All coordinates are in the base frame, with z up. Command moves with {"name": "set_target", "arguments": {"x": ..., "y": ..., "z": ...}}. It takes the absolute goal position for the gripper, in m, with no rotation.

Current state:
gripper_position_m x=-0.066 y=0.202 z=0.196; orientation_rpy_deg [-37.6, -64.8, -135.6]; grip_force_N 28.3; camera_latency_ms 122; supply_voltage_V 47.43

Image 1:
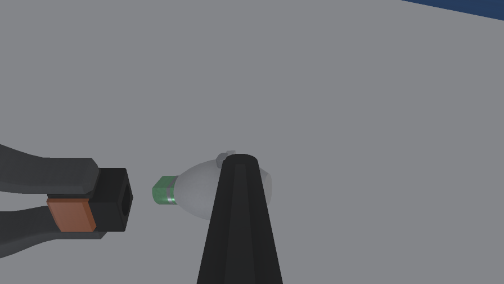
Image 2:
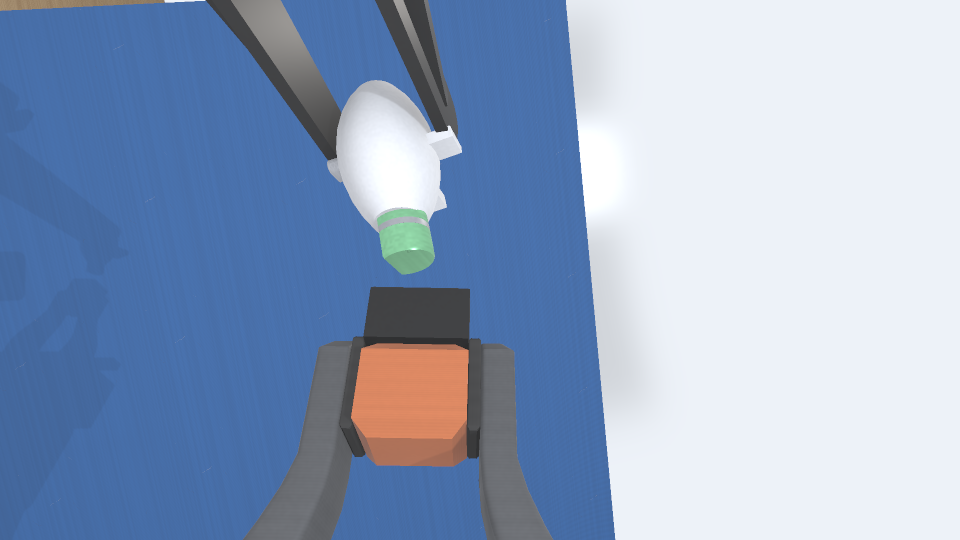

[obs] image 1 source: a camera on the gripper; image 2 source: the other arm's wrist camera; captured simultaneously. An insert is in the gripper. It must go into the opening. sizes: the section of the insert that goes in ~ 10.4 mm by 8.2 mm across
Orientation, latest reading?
[-37.6, -64.8, -135.6]
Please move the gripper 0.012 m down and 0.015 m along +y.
{"name": "set_target", "arguments": {"x": -0.066, "y": 0.217, "z": 0.184}}
